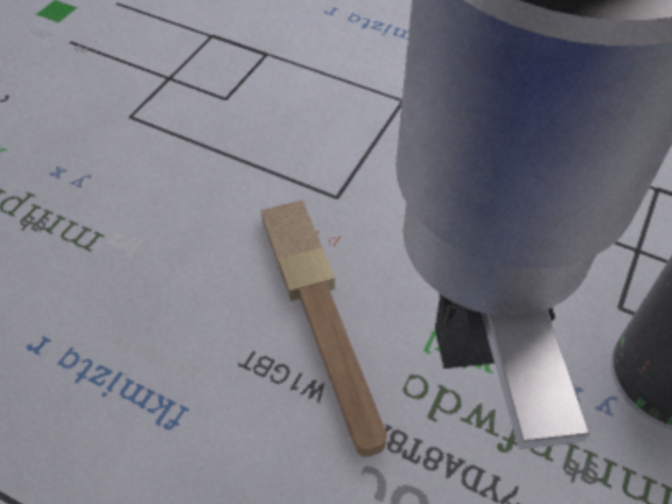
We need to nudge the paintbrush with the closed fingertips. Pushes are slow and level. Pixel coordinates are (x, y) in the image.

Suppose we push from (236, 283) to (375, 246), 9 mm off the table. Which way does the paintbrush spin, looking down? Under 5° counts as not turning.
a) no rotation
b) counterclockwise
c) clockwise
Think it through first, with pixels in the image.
In the image, it goes mostly right.
The center of mass is at (317, 302).
The push's line passes above the center of mass.
Pushing right, above the center of mass, turns it clockwise.
Answer: c
